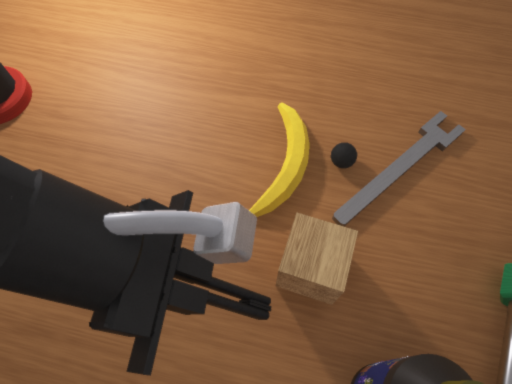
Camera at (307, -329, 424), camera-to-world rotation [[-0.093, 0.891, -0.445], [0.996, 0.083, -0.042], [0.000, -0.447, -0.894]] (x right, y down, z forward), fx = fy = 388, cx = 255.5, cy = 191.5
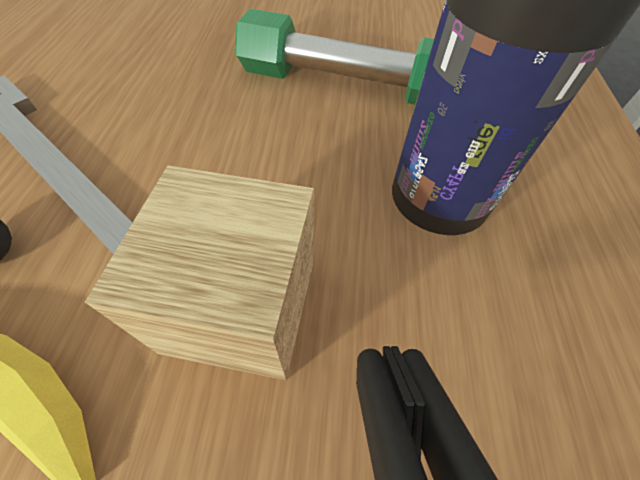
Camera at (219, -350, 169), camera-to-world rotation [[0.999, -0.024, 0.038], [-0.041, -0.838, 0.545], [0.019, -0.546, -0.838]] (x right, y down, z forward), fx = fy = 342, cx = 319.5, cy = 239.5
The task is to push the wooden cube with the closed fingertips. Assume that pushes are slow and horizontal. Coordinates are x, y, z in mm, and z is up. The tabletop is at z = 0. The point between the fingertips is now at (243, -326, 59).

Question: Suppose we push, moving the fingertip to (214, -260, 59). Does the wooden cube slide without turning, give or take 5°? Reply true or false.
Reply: false
